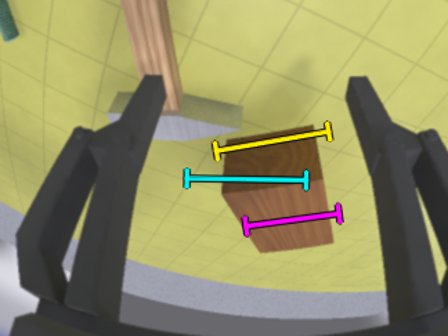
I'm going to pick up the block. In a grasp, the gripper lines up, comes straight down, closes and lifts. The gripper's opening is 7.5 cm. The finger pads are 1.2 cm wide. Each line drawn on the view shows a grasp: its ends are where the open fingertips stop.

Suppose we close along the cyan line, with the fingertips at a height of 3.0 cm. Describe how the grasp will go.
A finger hits the block on the way in.
